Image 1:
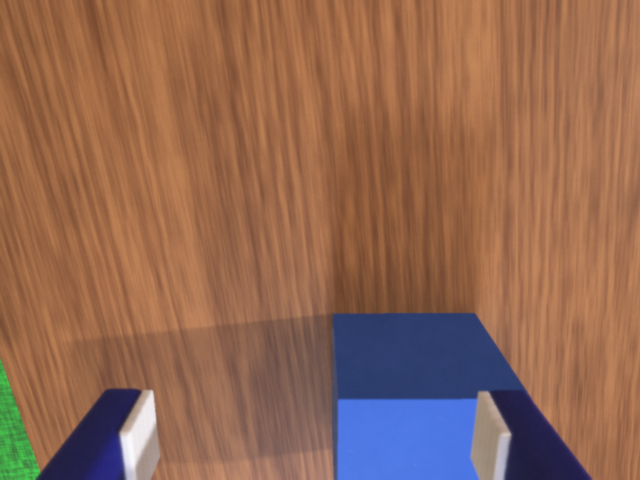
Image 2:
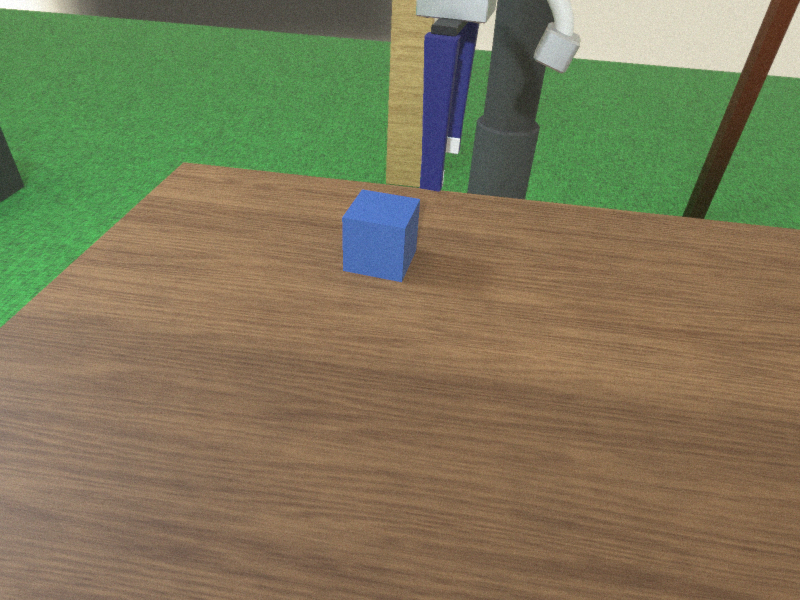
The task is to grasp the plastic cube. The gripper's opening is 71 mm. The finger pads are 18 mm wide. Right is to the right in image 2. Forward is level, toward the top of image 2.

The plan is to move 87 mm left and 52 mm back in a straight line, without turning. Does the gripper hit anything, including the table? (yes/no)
no
